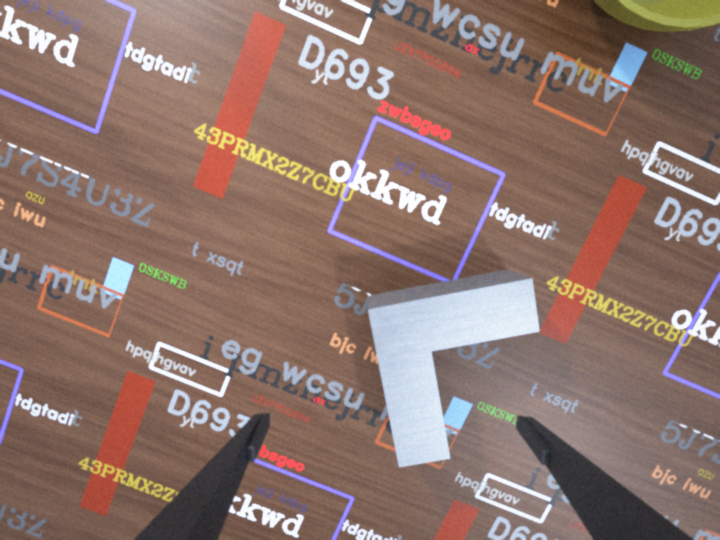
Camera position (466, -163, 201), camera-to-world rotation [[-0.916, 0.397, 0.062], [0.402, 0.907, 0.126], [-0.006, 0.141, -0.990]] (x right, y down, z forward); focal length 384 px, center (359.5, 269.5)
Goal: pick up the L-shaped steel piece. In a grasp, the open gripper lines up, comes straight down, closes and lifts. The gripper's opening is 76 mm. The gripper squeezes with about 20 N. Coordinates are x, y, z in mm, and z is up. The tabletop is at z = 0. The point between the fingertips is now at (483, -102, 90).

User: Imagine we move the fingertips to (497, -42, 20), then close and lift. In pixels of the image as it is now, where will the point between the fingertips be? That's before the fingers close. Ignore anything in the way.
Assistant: (402, 458)

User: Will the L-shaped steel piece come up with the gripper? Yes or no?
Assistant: No

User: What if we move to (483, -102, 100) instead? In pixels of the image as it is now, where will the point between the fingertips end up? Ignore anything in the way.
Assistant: (395, 438)

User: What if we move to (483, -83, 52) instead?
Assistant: (402, 409)
